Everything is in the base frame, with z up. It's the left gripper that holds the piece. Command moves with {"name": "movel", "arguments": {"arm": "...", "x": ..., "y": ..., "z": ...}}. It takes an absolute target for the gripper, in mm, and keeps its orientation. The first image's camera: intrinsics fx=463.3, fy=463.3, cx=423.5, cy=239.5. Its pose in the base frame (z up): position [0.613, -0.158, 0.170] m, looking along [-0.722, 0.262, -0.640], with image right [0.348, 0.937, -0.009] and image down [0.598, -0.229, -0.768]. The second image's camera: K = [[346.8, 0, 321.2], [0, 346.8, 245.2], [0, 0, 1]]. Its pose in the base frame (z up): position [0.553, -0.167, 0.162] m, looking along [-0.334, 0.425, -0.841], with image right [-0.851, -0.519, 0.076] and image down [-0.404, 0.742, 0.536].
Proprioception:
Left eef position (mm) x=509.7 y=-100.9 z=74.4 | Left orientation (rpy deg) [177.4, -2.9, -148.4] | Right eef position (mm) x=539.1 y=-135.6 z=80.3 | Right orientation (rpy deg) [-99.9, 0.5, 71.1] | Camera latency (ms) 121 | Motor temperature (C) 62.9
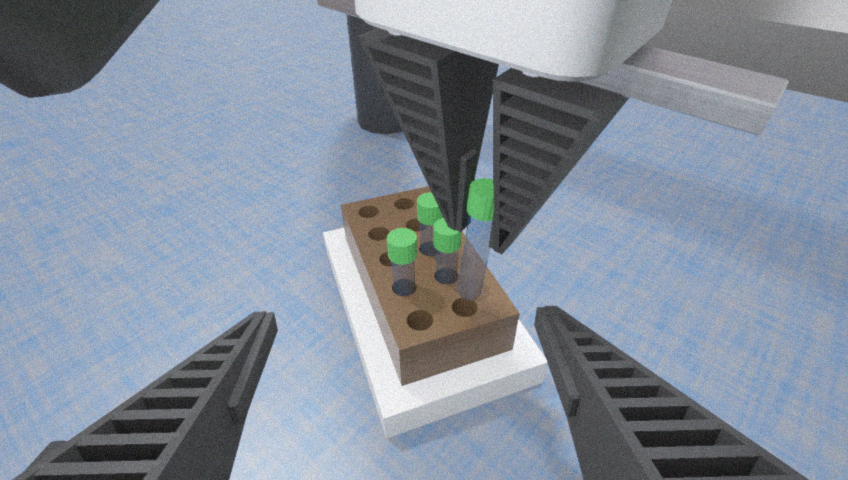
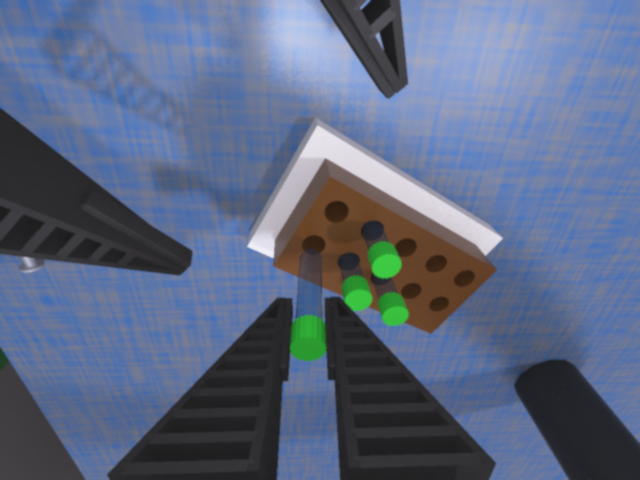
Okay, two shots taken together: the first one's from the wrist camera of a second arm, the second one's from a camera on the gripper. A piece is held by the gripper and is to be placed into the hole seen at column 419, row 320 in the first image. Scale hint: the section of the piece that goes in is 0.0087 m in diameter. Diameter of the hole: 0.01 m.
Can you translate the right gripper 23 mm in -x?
{"name": "movel", "arguments": {"arm": "right", "x": 516.1, "y": -135.6, "z": 80.3}}

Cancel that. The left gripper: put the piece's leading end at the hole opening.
{"name": "movel", "arguments": {"arm": "left", "x": 507.9, "y": -119.5, "z": 64.7}}
